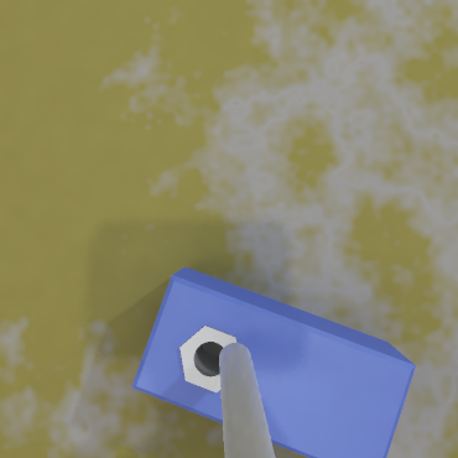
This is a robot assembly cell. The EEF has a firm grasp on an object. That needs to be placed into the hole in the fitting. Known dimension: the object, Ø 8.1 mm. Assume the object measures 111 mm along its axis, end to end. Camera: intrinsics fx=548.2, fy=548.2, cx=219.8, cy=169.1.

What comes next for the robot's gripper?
Swing the object's rear end 5° left and 5° up in the image, pivoting on its leading end. Shift the object 6.9 mm left and 2.6 mm down in the image. Then push it straight in.
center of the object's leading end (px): [235, 358]
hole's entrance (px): [210, 359]
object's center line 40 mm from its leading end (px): [246, 434]
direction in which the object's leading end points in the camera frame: [-0.02, 0.01, 1.00]
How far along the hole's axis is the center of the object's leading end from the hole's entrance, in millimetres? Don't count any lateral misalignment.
Can't tell exactly when looking along the axis: roughly 2 to 19 mm. A side view would help.
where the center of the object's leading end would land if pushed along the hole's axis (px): [236, 349]
